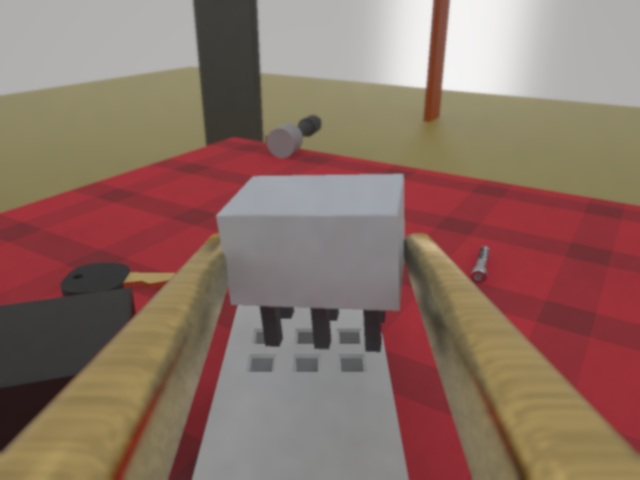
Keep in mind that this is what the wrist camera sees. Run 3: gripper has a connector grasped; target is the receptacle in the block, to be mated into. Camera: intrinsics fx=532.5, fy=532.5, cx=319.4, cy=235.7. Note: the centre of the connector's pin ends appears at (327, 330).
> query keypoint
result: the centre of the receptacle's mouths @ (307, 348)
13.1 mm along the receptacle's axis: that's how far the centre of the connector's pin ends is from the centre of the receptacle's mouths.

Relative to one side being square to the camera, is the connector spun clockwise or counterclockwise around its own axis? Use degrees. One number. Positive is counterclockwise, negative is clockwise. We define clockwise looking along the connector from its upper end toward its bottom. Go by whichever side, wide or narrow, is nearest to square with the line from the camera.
-13

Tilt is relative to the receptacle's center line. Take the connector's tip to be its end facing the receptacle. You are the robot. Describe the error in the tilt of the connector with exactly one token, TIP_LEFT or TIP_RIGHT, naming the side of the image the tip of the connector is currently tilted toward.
TIP_RIGHT

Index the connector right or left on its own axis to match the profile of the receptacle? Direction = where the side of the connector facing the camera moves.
Right

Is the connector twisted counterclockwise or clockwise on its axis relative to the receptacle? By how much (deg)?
Clockwise, 11°

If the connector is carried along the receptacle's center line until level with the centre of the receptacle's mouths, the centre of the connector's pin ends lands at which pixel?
(327, 372)

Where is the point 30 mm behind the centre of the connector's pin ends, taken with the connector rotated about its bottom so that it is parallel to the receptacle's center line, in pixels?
(328, 218)

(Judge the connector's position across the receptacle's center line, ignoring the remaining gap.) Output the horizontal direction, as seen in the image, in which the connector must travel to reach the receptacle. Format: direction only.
left

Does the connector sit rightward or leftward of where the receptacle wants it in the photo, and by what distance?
Rightward, 5.2 mm

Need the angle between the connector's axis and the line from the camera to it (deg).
56°

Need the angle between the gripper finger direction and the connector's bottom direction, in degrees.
87°

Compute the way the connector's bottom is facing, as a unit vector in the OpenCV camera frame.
[0.08, 0.91, 0.41]

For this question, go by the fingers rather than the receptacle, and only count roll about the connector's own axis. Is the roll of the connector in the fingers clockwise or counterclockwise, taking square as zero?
Clockwise

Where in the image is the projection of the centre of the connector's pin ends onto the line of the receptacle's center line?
(306, 308)

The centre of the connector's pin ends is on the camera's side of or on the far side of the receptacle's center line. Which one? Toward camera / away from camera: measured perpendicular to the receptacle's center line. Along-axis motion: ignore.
Camera's side

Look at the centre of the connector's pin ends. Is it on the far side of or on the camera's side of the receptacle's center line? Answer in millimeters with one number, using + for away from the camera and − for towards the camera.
-10.1
